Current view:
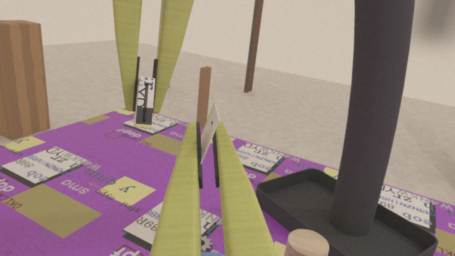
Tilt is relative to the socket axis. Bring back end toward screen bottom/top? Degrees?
Toward screen top, 10°
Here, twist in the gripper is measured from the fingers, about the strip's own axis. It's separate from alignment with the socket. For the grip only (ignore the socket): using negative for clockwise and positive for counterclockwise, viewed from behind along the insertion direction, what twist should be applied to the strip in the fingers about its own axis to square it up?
26°
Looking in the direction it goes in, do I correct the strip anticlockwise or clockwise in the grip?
anticlockwise
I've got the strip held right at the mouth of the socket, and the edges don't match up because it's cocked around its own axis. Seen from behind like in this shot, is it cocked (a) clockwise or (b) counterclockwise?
a
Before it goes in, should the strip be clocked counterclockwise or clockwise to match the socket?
counterclockwise
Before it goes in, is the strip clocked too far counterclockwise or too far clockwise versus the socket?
clockwise
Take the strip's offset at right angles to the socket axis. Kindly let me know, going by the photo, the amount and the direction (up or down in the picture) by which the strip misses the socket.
Down, 8 mm
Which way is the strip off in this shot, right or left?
It's off to the right.
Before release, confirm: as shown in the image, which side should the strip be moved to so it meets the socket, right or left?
Left
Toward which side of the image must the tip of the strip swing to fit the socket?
Left
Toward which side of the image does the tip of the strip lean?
Right
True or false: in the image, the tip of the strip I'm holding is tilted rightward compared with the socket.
True
